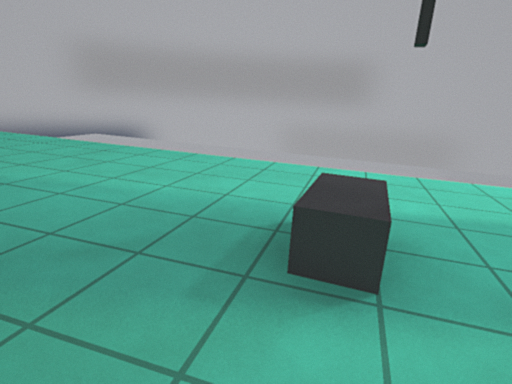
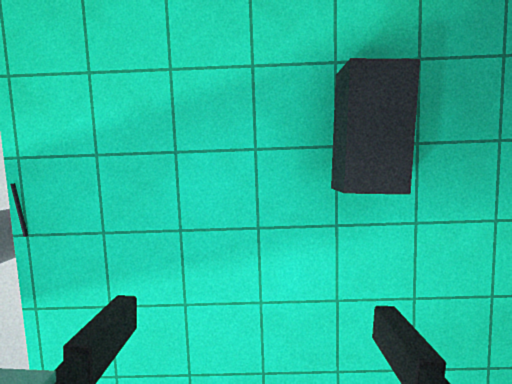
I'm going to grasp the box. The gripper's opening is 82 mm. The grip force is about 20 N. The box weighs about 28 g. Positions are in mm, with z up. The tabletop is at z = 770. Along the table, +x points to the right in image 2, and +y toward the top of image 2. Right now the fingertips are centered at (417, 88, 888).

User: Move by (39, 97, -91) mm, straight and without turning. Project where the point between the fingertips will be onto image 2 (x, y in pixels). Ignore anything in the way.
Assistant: (320, 91)

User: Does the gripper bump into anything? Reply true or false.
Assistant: true
